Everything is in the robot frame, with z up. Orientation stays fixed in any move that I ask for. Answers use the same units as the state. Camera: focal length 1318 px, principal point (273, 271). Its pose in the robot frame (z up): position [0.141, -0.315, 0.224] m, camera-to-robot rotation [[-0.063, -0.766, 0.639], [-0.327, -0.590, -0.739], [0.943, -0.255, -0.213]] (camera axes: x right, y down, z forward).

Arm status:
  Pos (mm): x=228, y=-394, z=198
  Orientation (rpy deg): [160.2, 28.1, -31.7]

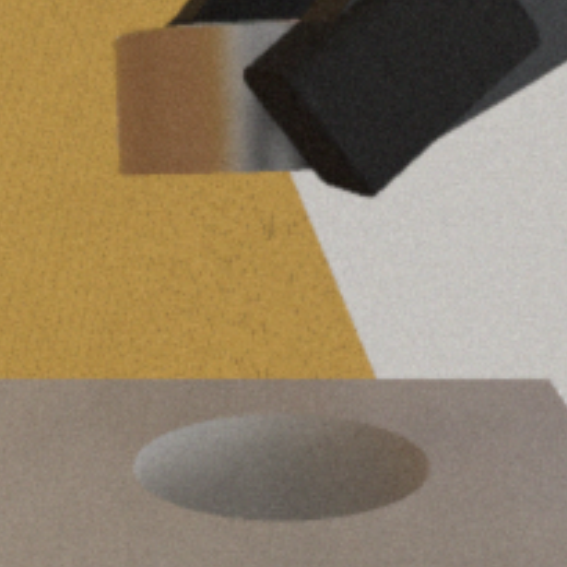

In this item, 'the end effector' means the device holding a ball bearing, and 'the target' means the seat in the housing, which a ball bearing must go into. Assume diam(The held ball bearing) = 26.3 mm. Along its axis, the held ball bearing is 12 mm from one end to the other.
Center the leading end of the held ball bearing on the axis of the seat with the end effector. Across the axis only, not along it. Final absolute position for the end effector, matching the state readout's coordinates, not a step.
x=222, y=-390, z=201
